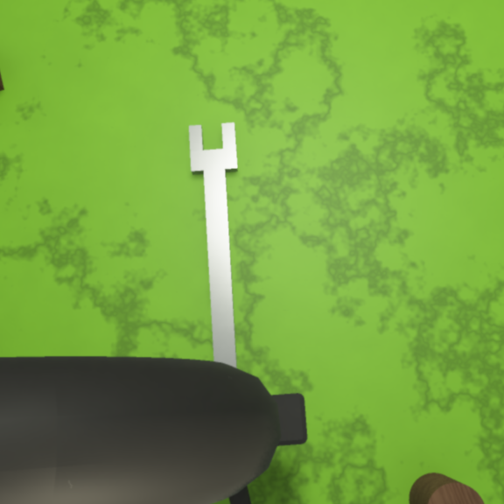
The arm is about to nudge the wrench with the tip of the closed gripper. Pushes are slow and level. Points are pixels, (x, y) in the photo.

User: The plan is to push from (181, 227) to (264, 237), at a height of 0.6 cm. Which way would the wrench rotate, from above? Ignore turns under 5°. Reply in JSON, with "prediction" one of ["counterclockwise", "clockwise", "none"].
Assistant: {"prediction": "clockwise"}
